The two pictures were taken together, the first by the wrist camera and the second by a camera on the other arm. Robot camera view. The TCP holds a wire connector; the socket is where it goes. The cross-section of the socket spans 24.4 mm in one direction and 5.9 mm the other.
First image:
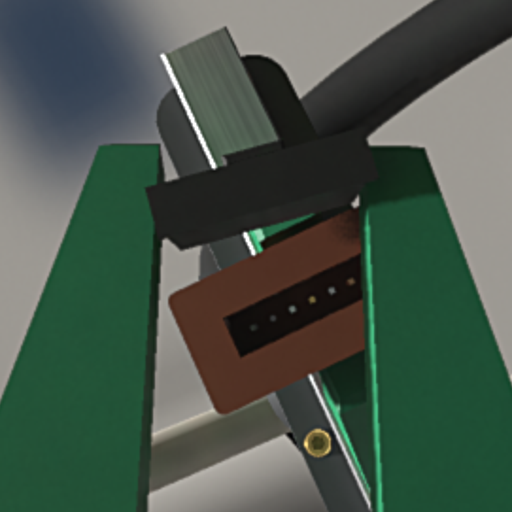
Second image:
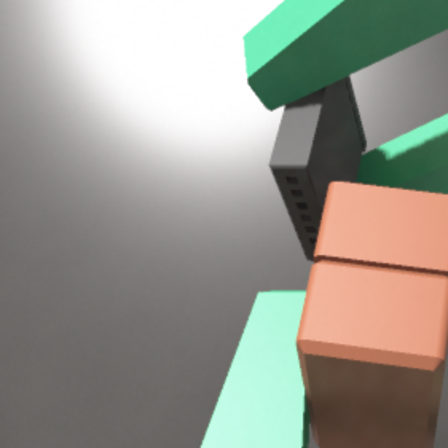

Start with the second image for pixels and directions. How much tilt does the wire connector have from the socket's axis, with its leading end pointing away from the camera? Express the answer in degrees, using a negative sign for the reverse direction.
-2
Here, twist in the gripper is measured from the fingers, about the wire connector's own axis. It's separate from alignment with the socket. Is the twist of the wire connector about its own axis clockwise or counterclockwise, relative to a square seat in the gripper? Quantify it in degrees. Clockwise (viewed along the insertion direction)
Counterclockwise, 16°
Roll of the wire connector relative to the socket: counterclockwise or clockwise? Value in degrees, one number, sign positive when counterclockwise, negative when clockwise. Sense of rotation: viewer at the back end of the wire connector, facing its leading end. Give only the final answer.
-9
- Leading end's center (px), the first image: x=261, y=207
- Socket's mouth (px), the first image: x=312, y=299
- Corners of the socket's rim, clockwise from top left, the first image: x=222, y=318, x=383, y=241, x=402, y=281, x=240, y=358
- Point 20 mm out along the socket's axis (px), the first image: x=314, y=297
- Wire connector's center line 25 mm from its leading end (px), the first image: x=262, y=183
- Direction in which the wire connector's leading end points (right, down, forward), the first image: [-0.01, 0.18, 0.98]
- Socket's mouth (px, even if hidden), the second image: x=395, y=260
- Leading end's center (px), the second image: x=306, y=218
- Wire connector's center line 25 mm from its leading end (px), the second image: x=335, y=93
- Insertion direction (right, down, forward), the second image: [-0.15, 0.85, -0.50]
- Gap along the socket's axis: 5 mm
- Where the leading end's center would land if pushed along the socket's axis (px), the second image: x=300, y=245
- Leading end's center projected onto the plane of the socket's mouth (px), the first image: x=262, y=210
